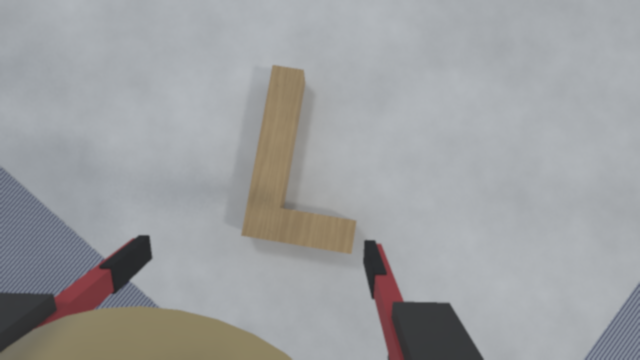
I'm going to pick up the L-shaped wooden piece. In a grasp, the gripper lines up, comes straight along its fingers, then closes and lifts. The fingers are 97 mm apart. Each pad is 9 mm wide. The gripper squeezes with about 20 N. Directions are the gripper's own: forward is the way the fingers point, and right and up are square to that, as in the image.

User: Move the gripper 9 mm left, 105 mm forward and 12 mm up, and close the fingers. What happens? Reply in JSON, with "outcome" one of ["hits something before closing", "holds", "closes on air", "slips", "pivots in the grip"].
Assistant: {"outcome": "holds"}

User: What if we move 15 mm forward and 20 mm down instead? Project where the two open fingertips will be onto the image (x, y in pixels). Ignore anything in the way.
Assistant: (171, 269) and (358, 273)

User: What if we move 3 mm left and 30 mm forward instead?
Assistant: (174, 221) and (351, 225)
